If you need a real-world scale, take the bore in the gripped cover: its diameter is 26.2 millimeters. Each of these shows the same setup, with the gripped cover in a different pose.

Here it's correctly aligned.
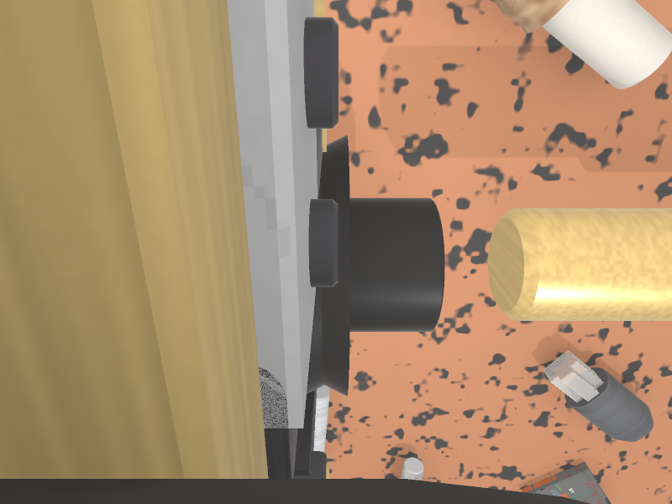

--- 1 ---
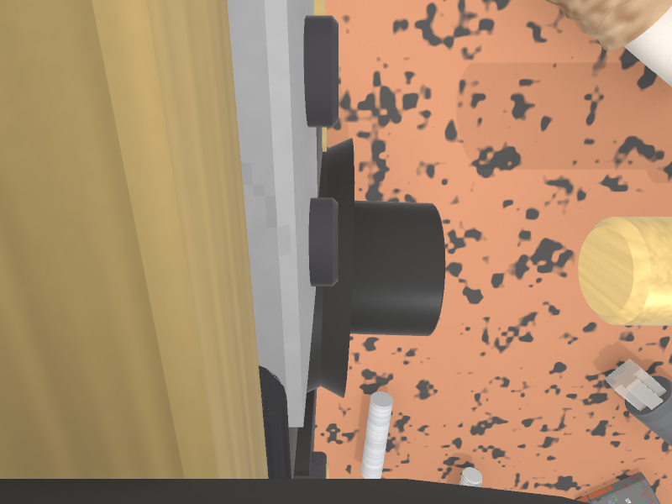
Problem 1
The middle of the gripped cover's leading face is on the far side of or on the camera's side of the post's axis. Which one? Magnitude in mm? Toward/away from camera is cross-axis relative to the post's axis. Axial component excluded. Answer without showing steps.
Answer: Camera's side, 2.8 mm

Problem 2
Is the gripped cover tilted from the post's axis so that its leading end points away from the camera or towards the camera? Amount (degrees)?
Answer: Away, 1°

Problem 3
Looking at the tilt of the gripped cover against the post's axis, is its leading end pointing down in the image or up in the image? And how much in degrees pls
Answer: Down, 2°

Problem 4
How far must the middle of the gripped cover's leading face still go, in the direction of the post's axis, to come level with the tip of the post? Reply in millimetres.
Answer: 39.9 mm

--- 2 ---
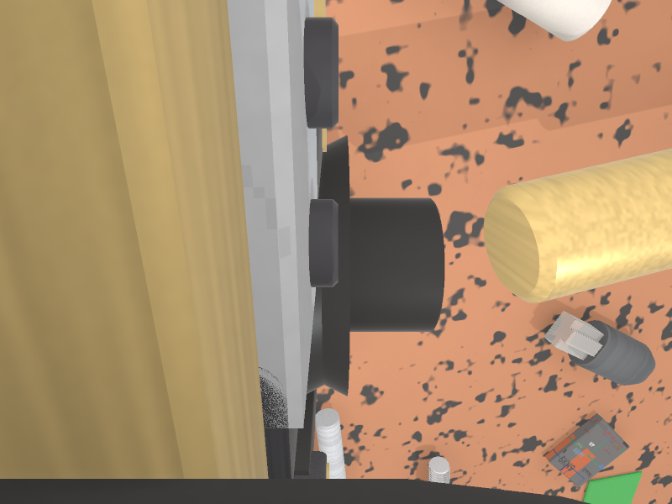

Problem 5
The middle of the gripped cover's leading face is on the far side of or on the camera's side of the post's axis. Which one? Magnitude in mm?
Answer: Far side, 8.5 mm

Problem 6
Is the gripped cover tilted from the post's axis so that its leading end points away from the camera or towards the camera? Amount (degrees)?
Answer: Towards, 5°

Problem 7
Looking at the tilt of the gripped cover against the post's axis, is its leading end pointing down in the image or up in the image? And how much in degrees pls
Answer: Down, 14°

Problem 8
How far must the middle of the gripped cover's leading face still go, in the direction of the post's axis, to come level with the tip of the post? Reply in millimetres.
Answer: 14.2 mm

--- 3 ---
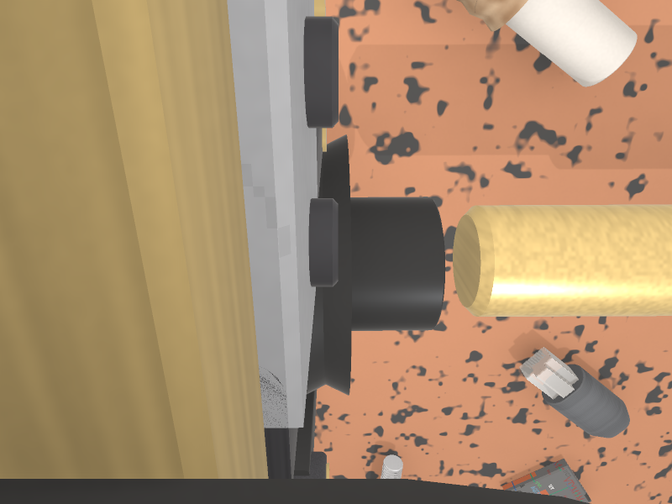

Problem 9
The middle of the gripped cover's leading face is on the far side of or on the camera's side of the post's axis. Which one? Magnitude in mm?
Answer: Camera's side, 0.5 mm

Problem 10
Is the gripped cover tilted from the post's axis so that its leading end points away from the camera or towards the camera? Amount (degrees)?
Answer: 0°

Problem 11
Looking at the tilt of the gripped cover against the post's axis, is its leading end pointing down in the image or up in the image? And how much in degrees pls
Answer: 0°

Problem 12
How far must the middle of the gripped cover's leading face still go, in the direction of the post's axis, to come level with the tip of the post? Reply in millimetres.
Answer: 8.1 mm

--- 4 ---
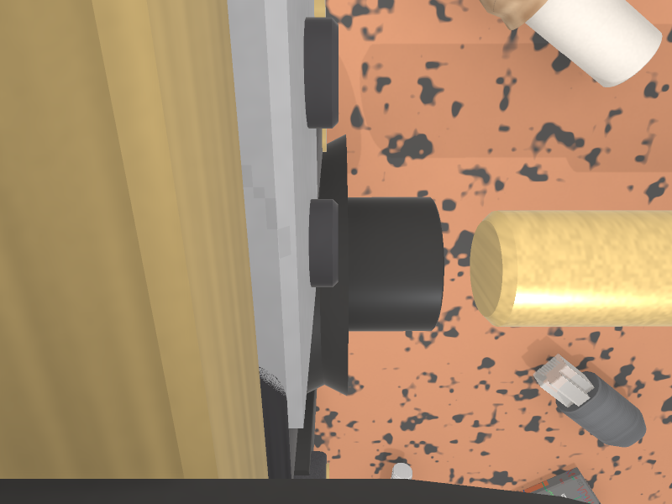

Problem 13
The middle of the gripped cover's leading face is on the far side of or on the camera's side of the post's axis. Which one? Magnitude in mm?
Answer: Far side, 2.5 mm

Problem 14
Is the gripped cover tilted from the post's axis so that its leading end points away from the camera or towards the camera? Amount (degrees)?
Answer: 0°

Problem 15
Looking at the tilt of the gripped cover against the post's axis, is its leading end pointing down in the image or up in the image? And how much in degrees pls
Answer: 0°

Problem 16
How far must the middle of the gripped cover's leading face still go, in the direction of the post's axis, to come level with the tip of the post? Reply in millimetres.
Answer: 11.2 mm

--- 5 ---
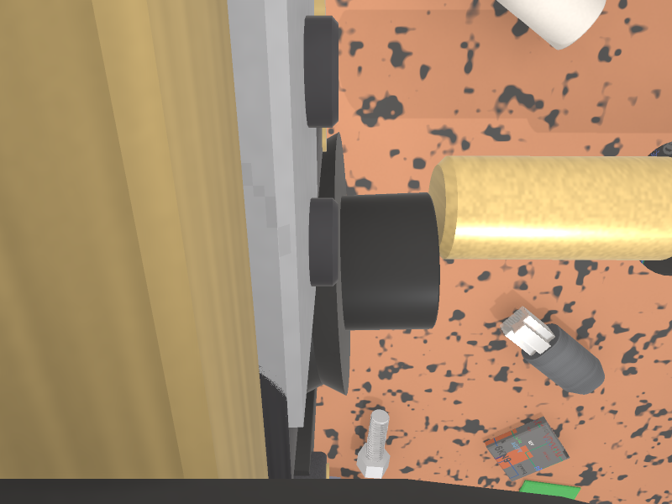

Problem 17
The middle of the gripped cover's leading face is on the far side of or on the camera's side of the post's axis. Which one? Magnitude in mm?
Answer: Camera's side, 11.3 mm

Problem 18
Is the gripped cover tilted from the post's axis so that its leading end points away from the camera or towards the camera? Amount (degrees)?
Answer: Towards, 3°

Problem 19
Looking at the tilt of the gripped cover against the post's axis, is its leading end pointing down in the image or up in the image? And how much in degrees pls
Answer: Up, 2°

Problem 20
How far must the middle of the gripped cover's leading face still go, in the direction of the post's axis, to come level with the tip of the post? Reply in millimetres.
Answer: 3.7 mm

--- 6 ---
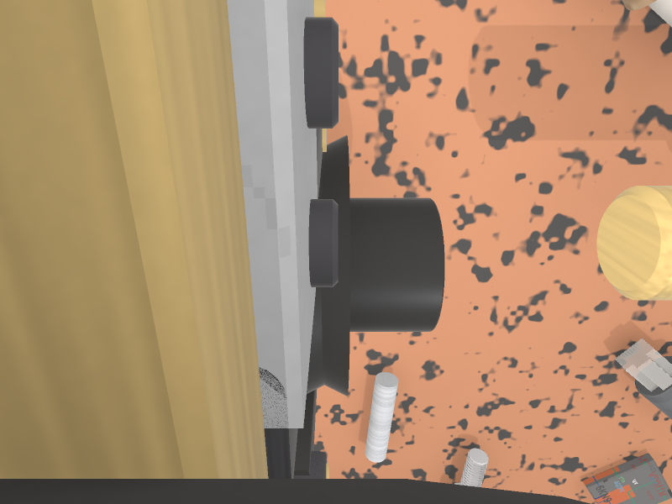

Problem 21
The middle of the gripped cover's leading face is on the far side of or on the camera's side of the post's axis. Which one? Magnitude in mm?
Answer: Far side, 2.0 mm

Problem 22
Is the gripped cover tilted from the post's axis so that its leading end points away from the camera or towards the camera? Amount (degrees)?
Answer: 0°

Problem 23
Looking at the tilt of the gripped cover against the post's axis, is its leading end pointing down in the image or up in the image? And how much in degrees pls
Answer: 0°

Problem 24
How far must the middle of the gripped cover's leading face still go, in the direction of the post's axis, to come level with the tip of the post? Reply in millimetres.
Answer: 41.4 mm

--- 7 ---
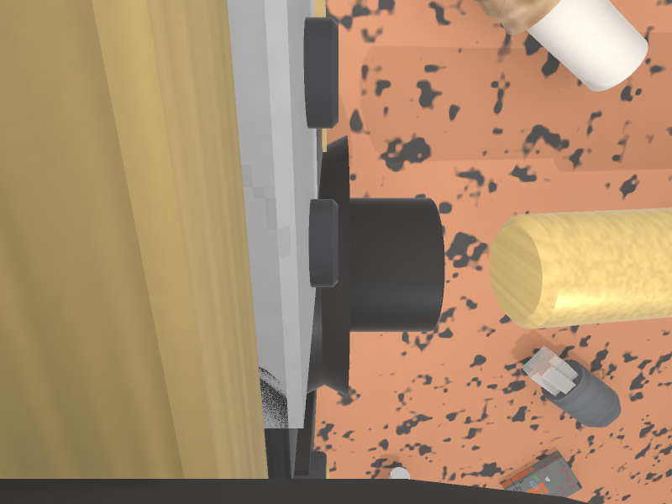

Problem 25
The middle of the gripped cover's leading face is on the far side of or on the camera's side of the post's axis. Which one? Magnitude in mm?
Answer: Far side, 4.8 mm

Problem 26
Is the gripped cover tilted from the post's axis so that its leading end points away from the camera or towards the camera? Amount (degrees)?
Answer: Towards, 8°

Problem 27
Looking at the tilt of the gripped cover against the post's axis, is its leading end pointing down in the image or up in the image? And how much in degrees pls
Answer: Down, 4°

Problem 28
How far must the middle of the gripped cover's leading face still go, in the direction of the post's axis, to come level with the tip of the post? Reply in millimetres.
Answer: 16.7 mm
